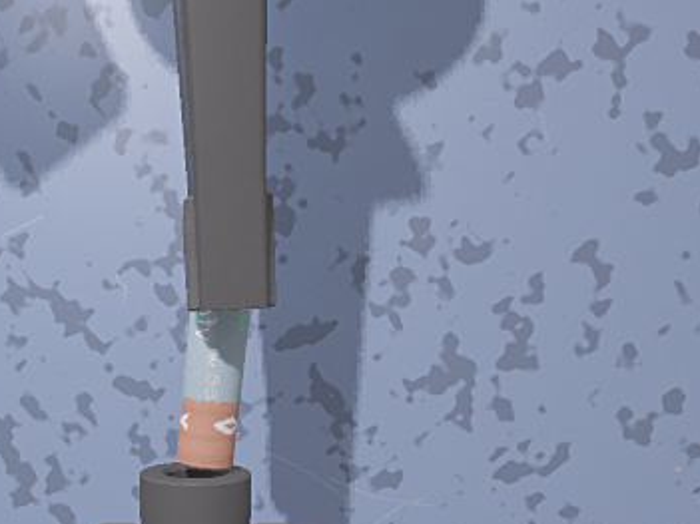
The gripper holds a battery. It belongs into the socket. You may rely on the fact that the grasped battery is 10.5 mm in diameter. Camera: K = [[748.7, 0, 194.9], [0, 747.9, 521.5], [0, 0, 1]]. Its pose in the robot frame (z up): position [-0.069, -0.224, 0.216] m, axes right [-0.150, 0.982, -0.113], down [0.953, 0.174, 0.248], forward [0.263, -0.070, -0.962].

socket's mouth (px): (195, 471)
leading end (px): (204, 464)
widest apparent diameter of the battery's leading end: 54 px
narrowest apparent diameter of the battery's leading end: 10 px
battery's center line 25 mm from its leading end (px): (219, 325)
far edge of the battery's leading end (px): (204, 459)
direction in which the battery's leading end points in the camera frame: [-0.10, 0.96, 0.26]
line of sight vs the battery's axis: 79.5°
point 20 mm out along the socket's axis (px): (195, 361)
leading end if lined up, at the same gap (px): (195, 464)
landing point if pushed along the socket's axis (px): (204, 471)
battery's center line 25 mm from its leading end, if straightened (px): (205, 324)

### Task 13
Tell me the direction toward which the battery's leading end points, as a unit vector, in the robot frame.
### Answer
[1.00, 0.05, 0.00]

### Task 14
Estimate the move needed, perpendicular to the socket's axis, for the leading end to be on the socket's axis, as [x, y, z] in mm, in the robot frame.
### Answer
[0.3, -1.7, 0.1]

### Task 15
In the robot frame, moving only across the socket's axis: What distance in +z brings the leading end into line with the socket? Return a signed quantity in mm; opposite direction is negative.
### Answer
0.1

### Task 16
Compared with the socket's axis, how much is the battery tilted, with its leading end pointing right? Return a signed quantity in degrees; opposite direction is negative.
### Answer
-5.7

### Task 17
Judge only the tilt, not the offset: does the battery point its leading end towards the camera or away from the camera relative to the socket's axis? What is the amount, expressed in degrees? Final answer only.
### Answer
towards, 0.2°
